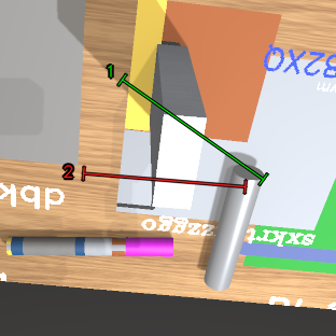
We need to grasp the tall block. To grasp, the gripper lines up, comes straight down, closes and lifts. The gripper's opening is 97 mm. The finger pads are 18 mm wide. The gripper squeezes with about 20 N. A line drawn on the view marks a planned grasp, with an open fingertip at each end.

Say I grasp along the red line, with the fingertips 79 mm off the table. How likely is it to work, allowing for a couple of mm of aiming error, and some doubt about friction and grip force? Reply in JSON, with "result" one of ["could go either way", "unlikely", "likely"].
{"result": "likely"}
